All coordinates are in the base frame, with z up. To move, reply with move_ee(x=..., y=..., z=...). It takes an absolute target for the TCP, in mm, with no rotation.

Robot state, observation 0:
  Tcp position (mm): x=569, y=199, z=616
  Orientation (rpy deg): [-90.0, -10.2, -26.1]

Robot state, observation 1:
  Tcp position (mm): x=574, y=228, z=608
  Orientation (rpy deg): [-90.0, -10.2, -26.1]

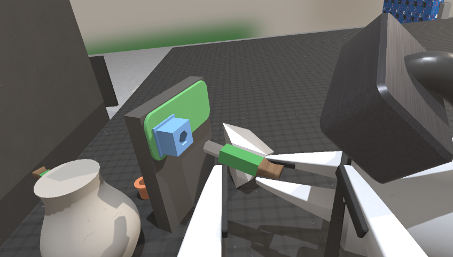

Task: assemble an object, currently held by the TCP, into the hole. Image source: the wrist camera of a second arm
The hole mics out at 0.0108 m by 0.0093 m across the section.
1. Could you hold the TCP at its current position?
move_ee(x=574, y=228, z=608)
